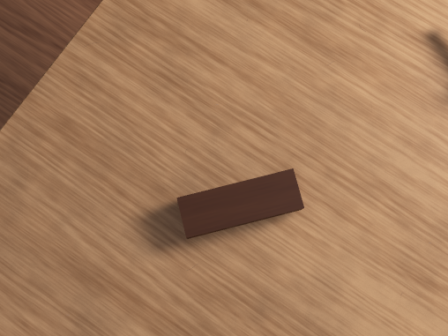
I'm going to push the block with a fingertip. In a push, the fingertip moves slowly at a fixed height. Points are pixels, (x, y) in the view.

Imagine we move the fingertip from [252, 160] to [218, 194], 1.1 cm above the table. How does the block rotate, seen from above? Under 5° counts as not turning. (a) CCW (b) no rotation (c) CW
a
